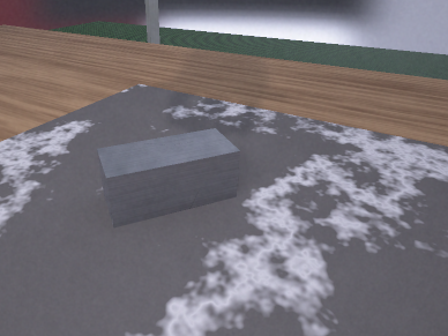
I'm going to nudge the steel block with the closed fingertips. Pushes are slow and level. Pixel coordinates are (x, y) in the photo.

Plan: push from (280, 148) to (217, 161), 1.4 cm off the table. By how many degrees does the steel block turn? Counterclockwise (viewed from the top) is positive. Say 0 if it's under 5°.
0
